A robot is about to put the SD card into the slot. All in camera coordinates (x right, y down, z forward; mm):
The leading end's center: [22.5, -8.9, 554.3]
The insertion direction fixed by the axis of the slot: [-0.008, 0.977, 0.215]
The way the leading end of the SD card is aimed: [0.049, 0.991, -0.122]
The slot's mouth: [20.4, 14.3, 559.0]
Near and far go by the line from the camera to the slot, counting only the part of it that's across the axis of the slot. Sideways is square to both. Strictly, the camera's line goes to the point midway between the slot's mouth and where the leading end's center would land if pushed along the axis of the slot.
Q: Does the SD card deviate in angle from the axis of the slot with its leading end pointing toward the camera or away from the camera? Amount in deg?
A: Toward, 19 degrees

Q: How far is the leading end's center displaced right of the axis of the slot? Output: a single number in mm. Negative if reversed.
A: 2.0

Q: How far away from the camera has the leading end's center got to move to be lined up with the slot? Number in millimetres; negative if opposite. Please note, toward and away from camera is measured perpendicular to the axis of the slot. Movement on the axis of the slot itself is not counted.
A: -0.5

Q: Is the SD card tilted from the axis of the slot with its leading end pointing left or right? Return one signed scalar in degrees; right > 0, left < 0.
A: 4
